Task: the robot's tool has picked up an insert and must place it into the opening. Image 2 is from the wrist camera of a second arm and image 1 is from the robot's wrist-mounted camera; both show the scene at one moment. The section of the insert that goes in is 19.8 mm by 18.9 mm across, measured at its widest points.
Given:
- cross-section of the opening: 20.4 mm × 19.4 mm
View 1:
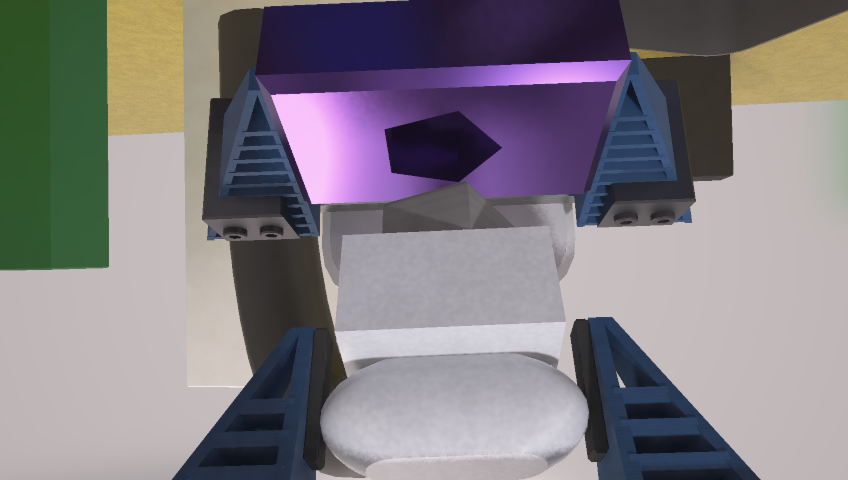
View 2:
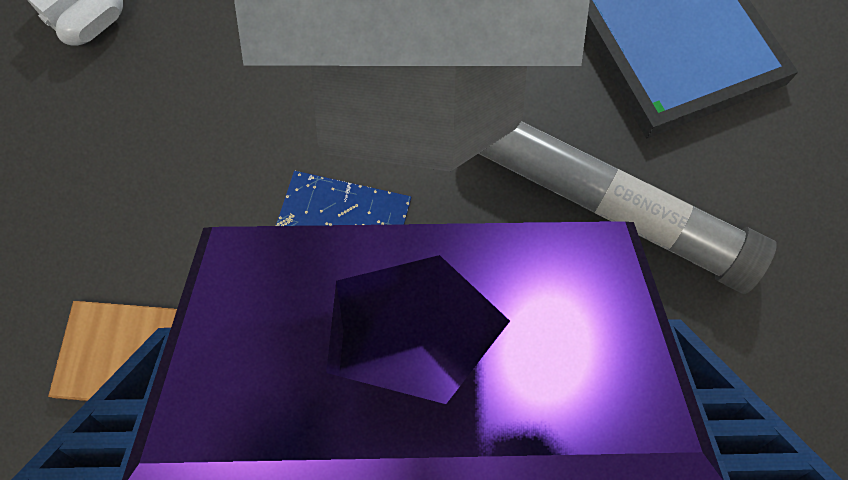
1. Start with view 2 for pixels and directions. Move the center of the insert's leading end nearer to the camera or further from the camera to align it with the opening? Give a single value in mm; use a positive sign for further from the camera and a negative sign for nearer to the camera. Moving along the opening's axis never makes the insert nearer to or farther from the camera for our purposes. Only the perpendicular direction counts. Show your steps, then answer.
View 2: tip at (414, 128), opening at (411, 322)
View 1: tip at (445, 228), opening at (439, 150)
Let g be the gap along the axis, d the offset away from view 2's camera, and s the offset to the right in view 2
s ≈ 0.7 mm
In view 2 it looks 18.6 mm out along the axis: 0.63 g + 0.78 d - 0.01 s = 18.6
In view 1 it looks 11.3 mm out along the axis: 0.81 g - 0.58 d - 0.01 s = 11.3
Solving: g = 19.7 mm, d = 8.0 mm
=> -8.0
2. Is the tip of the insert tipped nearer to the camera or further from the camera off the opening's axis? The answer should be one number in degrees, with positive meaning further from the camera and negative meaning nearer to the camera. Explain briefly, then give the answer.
If it were straight, the insert would be seen about 55° from end-on
It's seen about 68° from end-on
Its rear end leans 68 - 55 = 13° further from the camera, so its tip points nearer to the camera
=> -13
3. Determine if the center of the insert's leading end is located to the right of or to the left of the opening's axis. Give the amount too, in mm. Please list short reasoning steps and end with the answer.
Tip at (414, 128), opening at (411, 322)
Gap along the axis ≈ 19.7 mm
Pushed straight in, it lands at (416, 268)
Its miss has a component of 6.4 px to the right
Scale that way ≈ 8.88 px/mm
Offset = 6.4 / 8.88 = 0.7 mm
=> 0.7 mm right
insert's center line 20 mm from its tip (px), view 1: (450, 346)
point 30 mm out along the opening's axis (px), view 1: (444, 315)
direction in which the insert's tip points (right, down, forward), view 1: [-0.02, -0.76, 0.65]
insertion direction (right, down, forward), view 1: [-0.02, -0.88, 0.47]
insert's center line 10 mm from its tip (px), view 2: (413, 22)
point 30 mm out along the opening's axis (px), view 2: (404, 77)
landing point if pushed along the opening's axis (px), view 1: (441, 120)
